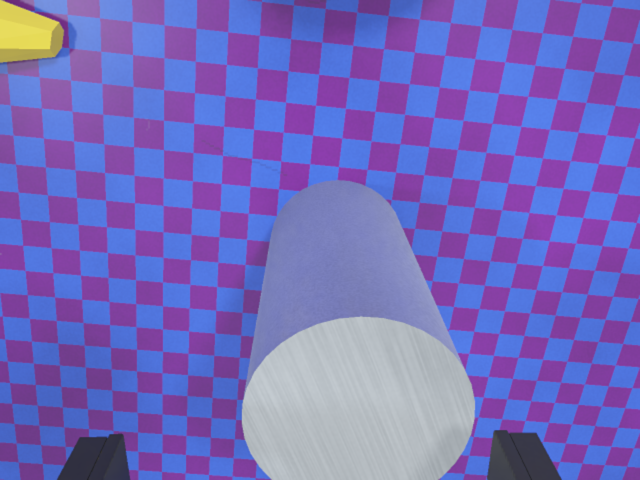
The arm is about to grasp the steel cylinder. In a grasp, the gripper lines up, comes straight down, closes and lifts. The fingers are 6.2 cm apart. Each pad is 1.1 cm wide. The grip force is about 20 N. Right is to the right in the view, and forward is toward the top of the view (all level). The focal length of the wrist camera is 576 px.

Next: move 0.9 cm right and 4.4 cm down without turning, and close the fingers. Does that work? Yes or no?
Yes

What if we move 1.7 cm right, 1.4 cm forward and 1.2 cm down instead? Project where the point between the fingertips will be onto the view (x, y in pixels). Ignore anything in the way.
(402, 345)
